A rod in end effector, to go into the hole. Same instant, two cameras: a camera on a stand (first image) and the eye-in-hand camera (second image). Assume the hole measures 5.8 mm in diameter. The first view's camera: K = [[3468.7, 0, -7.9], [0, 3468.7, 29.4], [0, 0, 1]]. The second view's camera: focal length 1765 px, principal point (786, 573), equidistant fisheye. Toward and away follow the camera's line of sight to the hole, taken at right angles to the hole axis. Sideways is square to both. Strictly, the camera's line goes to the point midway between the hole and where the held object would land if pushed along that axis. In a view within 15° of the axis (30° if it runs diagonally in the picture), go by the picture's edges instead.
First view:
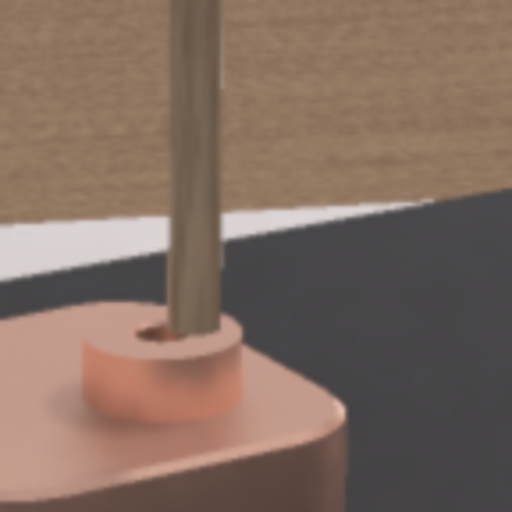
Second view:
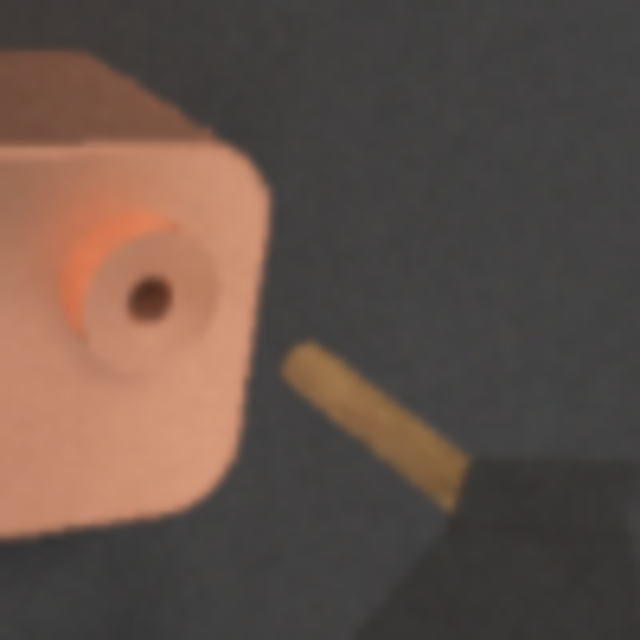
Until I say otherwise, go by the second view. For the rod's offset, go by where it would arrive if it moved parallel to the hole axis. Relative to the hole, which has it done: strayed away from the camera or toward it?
away

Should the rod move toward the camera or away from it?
toward

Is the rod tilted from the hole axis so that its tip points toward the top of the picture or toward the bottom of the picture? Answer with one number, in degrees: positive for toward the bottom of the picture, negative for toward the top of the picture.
1

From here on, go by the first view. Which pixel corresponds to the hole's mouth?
(161, 332)

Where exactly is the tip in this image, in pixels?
(194, 327)

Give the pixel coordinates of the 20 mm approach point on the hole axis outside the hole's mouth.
(159, 153)

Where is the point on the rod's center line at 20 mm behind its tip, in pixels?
(195, 138)

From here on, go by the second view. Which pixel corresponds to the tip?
(305, 365)

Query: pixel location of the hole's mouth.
(152, 302)

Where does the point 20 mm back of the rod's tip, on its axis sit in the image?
(389, 430)

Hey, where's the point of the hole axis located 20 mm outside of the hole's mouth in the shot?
(226, 368)

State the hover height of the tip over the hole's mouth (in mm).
7

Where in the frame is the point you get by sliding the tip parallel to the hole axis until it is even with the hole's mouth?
(278, 343)

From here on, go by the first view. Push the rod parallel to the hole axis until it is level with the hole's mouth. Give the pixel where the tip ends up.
(194, 392)
